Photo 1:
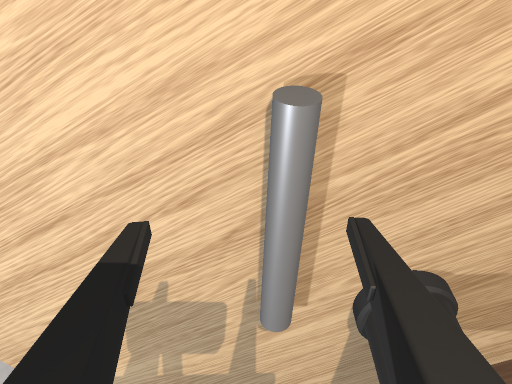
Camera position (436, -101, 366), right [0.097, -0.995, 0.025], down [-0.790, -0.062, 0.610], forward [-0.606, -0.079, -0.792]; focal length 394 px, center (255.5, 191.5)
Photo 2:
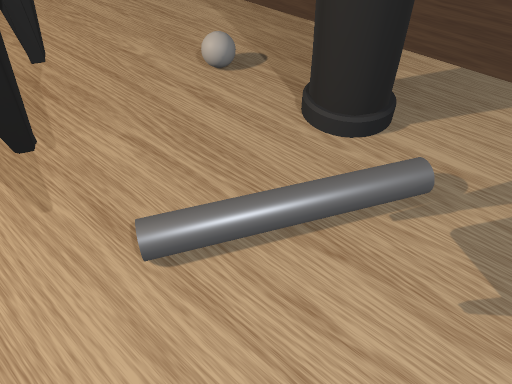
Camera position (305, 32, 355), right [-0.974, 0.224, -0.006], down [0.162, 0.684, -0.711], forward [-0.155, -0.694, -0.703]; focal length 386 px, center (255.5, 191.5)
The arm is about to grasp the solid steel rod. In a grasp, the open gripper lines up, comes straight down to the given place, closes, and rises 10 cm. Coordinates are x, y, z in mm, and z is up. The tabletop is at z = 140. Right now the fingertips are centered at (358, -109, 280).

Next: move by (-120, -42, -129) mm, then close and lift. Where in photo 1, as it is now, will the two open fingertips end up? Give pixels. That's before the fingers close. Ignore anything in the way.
(251, 230) and (328, 228)

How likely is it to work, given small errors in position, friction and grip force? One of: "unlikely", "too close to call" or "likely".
likely
